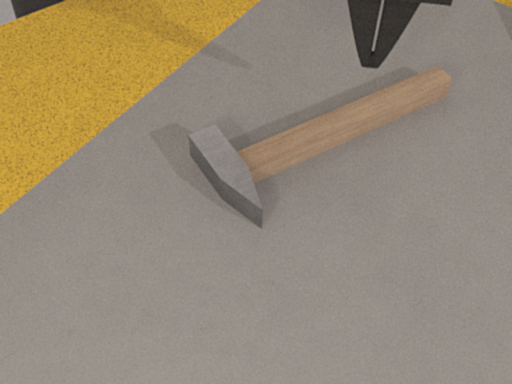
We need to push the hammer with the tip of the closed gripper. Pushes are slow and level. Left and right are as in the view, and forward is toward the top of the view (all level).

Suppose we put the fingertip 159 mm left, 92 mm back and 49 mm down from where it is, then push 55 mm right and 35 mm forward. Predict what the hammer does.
It slides along with almost no turn.
